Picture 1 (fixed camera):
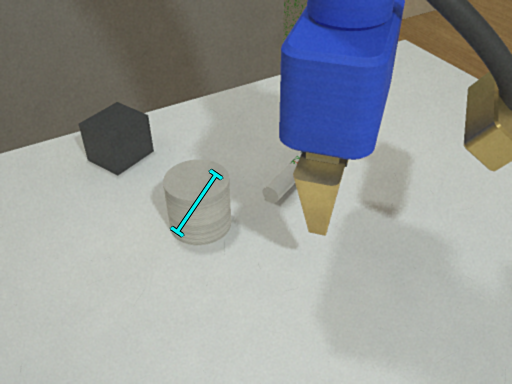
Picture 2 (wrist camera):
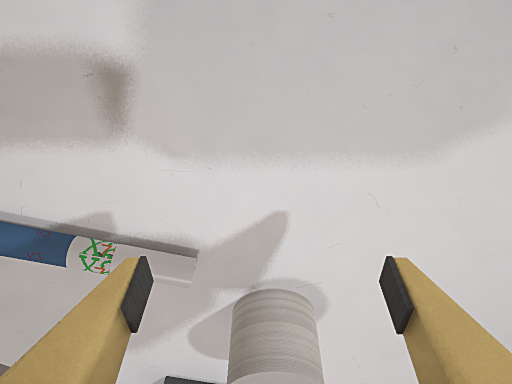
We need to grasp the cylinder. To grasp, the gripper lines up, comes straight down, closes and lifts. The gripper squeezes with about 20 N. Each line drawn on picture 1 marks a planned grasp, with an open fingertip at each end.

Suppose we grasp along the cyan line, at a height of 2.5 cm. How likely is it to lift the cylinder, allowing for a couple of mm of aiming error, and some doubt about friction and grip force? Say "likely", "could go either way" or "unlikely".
likely
